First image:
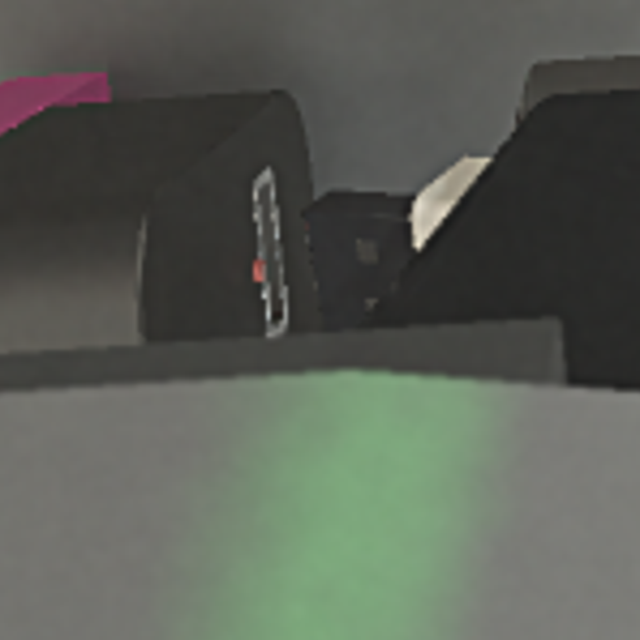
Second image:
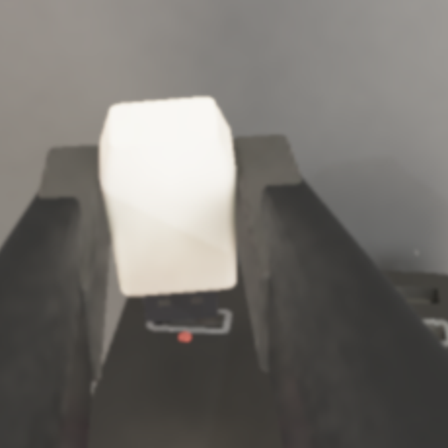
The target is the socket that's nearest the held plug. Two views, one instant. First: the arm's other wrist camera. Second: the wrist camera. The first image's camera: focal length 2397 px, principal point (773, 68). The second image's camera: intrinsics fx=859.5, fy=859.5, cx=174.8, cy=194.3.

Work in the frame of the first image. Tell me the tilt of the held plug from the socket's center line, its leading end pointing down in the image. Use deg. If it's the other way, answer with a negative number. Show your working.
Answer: Leading end at (327, 263)
10 mm back along its center line: (431, 272)
If it were straight, that would be at (445, 256)
The difference has a component of 14.7 px down in the image
At about 12.03 px/mm, that's 14.7 / 12.03 = 1.2 mm
Its rear end leans asin(1.2 / 10) = 7° that way, so its leading end points up in the image
=> -7
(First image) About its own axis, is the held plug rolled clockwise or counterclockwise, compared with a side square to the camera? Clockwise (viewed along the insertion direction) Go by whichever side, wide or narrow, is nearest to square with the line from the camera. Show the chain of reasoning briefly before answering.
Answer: Across its leading end, its midline runs from (315, 198) to (338, 328)
Square to the camera, that would run from (333, 192) to (320, 335)
So it's rolled about 27° counterclockwise
=> counterclockwise
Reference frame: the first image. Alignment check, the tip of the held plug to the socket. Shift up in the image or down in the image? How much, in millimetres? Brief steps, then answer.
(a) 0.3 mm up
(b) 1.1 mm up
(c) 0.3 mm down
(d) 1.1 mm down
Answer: Leading end at (327, 263), socket at (270, 255)
Gap along the axis ≈ 6.0 mm
Pushed straight in, it lands at (255, 268)
Its miss has a component of 12.5 px down in the image
Scale that way ≈ 11.73 px/mm
Offset = 12.5 / 11.73 = 1.1 mm
=> b
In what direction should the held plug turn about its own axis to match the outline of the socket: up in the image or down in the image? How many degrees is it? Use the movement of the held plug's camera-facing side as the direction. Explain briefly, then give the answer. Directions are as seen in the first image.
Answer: Across its leading end, its midline runs from (315, 198) to (338, 328)
Matched to the socket, that would run from (322, 194) to (331, 332)
So it's rolled about 11° down in the image
=> up, 11 deg
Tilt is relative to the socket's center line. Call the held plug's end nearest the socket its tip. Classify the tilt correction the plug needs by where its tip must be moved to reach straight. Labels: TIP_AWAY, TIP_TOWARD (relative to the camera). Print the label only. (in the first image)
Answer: TIP_TOWARD
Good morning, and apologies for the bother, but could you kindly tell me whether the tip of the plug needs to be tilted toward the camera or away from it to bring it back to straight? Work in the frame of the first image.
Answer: Toward
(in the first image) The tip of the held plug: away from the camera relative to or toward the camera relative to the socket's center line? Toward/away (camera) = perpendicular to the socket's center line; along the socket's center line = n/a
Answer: toward
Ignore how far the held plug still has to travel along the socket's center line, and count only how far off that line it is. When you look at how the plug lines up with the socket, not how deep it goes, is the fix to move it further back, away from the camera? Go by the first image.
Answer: Yes
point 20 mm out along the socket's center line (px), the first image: (502, 240)
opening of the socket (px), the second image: (189, 319)
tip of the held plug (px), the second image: (181, 309)
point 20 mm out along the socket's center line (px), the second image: (184, 220)
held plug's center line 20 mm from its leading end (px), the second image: (174, 235)
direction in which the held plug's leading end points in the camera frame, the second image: [0.06, 0.66, 0.75]
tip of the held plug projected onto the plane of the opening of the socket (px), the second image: (183, 338)
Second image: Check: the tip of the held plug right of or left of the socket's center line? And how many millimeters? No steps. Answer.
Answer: left, 1.2 mm
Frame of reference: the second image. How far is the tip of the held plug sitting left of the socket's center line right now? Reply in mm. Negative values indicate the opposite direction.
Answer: 1.2
